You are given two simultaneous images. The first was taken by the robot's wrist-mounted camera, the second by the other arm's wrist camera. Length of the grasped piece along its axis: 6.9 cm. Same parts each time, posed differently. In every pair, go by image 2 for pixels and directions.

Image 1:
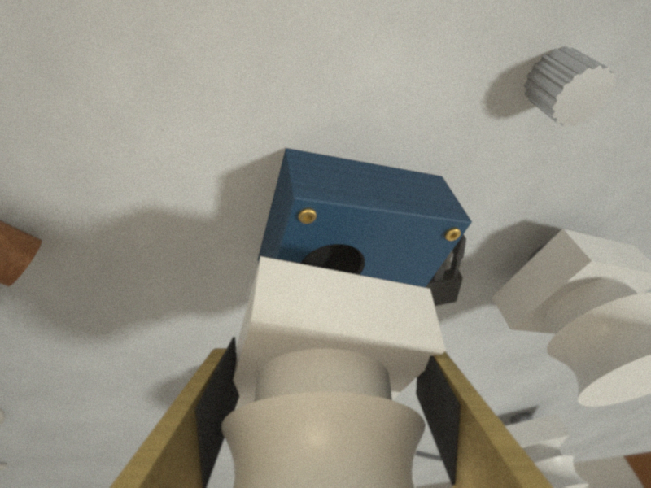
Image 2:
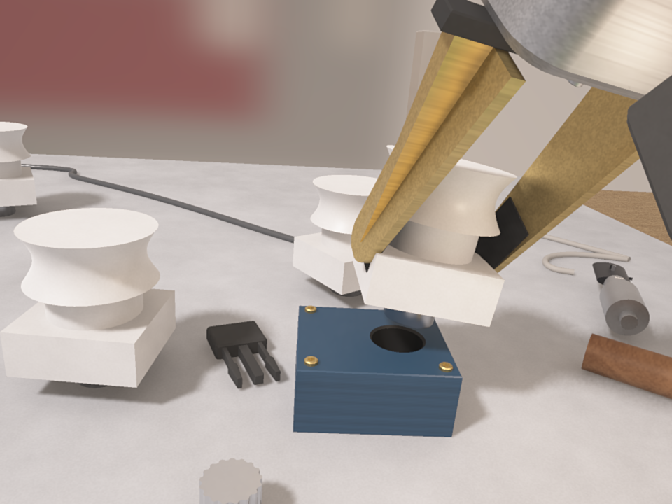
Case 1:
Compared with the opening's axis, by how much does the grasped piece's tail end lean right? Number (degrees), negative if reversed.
7
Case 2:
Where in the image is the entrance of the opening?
x=397, y=338
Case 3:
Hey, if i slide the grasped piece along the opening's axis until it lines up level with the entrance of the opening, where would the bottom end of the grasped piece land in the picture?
x=405, y=334

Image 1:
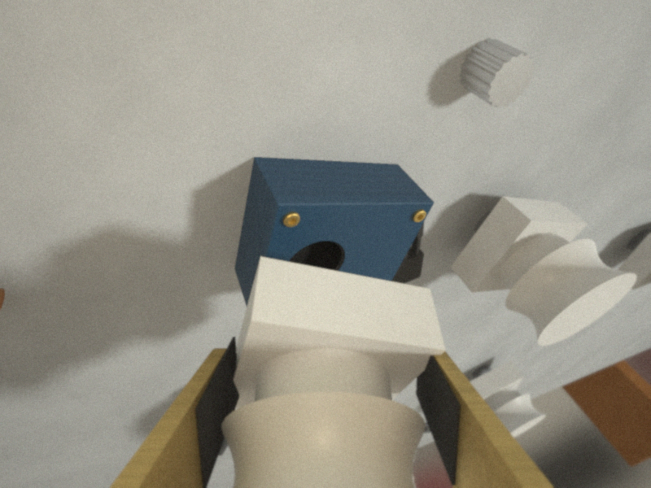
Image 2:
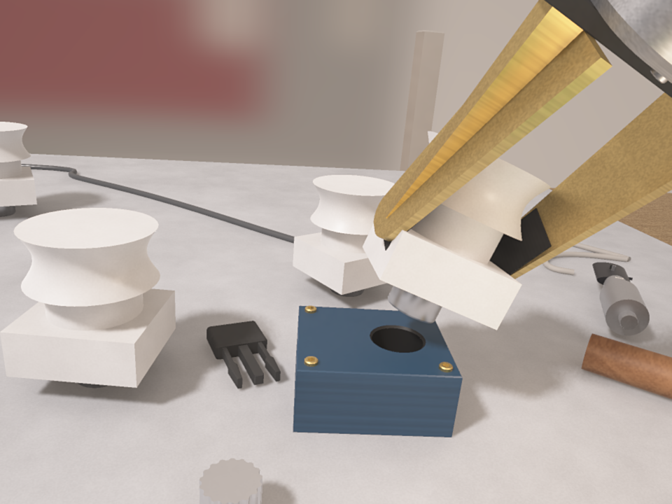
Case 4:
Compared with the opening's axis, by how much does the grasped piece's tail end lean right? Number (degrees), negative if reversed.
19
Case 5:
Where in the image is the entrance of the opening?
x=397, y=338
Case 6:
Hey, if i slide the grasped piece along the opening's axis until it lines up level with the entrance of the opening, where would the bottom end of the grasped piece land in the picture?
x=406, y=340
